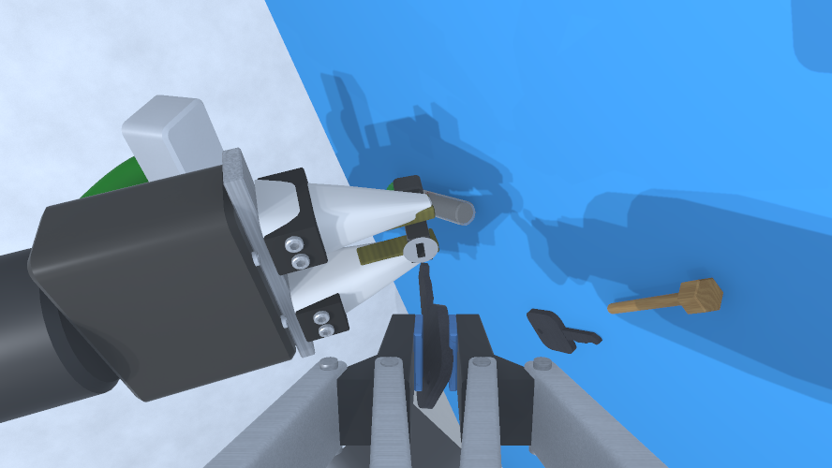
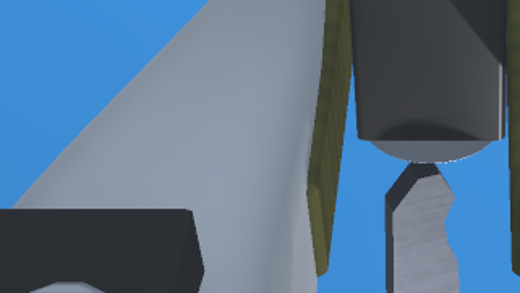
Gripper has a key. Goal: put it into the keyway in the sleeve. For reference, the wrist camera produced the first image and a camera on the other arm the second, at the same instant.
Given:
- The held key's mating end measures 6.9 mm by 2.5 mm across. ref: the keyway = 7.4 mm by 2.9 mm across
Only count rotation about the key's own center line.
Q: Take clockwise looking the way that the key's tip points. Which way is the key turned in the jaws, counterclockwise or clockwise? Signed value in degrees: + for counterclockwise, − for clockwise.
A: -17
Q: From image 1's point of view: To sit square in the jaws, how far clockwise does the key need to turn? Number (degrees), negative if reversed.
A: -17
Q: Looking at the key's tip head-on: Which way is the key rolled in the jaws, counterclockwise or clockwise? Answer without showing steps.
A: counterclockwise
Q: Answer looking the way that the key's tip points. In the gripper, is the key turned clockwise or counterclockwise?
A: clockwise
